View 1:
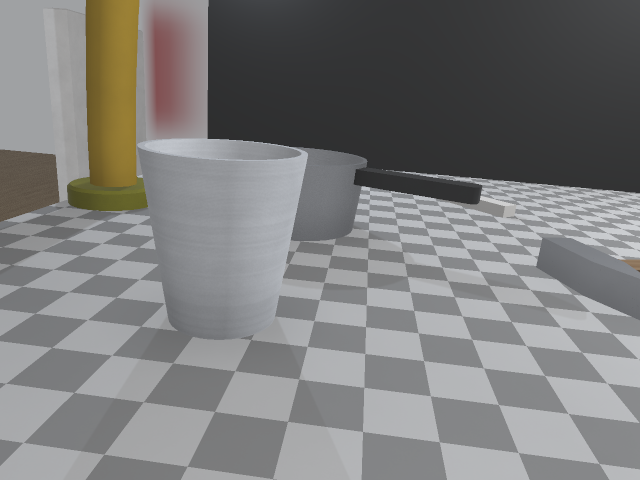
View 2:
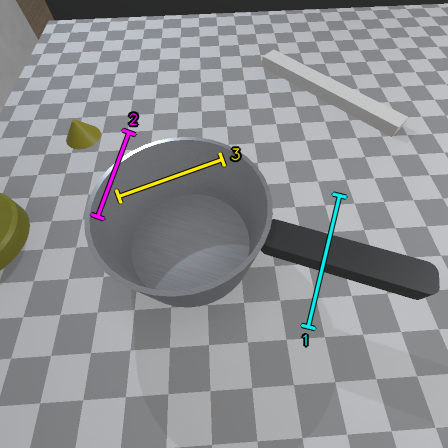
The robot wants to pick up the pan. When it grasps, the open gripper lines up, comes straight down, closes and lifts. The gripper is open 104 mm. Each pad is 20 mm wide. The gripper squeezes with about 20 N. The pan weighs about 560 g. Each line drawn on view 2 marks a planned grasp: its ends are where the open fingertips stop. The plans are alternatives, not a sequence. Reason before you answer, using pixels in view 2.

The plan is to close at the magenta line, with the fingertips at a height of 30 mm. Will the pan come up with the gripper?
Open fingertips: (97, 216) and (128, 132)
Way in: clear.
Between the pads: nothing. They close 4 mm to the side of it.
Answer: No.

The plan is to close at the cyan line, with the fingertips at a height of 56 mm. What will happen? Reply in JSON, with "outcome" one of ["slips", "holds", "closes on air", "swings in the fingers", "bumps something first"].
Open fingertips: (308, 326) and (339, 195)
Way in: clear.
The fingers overlap it by 10 mm from their tips.
Width at the pads: 22 mm
Once gripped, the pads press on it head-on.
Weight: about 560 g
Center of mass: (194, 232), 101 mm horizontally from the middle of where it's gripped
That's more twist than the pads can resist.
Answer: {"outcome": "swings in the fingers"}
